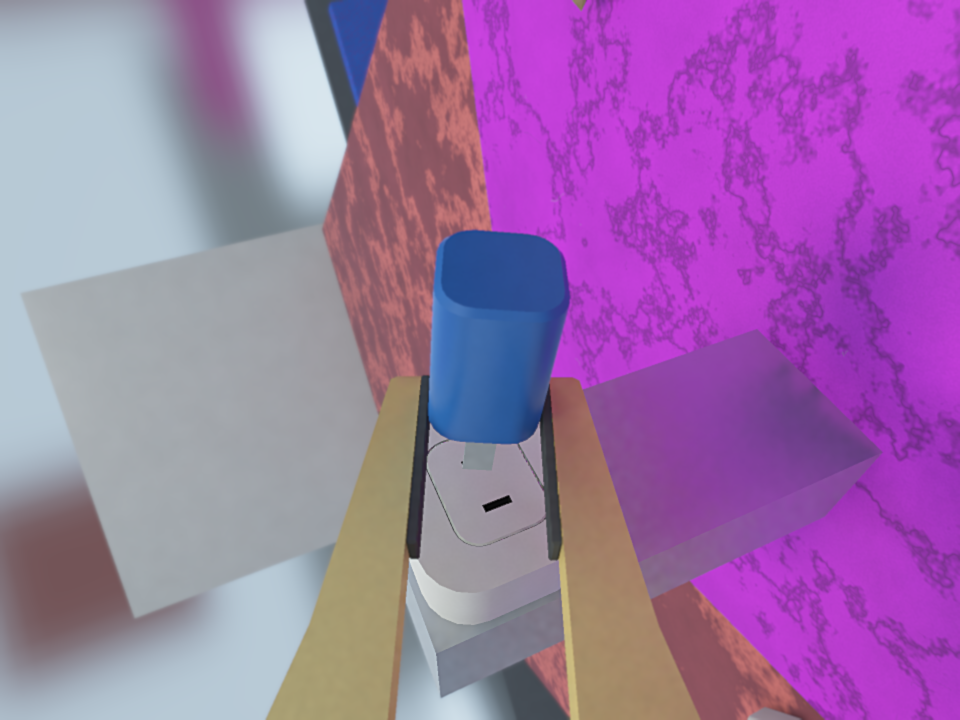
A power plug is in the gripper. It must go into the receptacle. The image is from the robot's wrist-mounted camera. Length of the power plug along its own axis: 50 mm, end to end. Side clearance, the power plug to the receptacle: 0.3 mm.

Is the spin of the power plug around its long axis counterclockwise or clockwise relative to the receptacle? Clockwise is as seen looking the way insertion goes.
Clockwise
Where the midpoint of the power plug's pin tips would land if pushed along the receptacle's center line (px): [476, 474]
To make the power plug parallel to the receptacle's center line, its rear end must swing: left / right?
Left
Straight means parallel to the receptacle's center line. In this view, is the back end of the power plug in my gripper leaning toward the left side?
No
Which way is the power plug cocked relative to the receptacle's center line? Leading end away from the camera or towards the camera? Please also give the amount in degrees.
Towards, 0.6°
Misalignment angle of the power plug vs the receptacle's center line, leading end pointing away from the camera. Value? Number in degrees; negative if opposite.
-0.6
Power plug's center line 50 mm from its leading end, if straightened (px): [482, 270]
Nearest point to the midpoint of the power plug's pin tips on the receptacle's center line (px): [487, 450]
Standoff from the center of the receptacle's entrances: 0.0132 m
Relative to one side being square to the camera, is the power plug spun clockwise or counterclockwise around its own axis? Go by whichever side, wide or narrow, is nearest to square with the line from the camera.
Counterclockwise
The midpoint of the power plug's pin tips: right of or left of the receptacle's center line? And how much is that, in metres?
Left, 0.0024 m
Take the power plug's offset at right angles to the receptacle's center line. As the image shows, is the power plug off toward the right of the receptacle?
No
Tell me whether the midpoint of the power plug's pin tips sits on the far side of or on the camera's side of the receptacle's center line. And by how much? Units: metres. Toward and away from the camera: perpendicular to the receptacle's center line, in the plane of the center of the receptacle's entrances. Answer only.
Far side, 0.0018 m
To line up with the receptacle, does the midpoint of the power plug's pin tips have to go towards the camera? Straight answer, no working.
Yes
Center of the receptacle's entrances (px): [486, 481]
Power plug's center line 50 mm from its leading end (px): [502, 269]
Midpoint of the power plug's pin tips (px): [477, 443]
